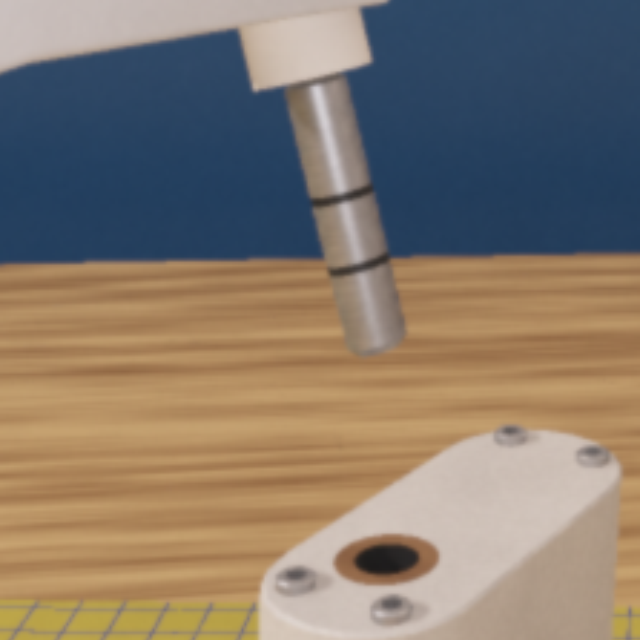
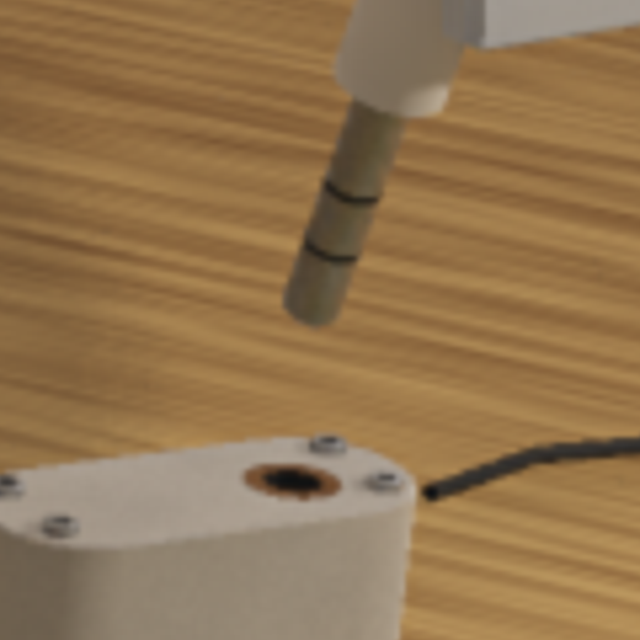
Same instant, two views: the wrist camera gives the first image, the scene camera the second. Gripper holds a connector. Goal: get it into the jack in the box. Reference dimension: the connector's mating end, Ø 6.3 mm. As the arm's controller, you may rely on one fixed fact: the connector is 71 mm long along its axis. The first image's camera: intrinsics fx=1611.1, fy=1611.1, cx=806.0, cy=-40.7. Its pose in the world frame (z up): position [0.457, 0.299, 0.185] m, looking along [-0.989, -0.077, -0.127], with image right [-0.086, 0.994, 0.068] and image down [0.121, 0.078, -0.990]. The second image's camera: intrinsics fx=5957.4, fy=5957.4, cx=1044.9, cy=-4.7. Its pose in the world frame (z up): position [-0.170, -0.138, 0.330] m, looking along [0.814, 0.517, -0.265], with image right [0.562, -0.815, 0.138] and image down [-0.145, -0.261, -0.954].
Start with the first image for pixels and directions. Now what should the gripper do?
Swing the connector's tail end 15° right and 9° to the near side, pivoting on its tip. Move the connector 1.5 mm right and 5.2 mm to the near side. Then push it straight in.
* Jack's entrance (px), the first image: (386, 559)
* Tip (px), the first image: (379, 349)
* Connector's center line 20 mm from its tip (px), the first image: (335, 167)
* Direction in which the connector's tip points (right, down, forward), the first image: [0.22, 0.97, 0.05]
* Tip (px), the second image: (307, 314)
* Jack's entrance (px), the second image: (292, 481)
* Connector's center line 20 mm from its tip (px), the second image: (361, 161)
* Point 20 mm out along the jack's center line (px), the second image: (312, 307)
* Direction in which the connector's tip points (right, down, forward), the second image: [-0.34, 0.83, 0.45]
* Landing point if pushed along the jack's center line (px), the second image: (287, 499)
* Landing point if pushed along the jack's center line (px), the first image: (372, 536)

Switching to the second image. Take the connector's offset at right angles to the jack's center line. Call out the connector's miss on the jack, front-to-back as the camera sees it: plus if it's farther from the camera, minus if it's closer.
-5.4 mm

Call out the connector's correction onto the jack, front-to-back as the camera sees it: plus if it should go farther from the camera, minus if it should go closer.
+5.4 mm
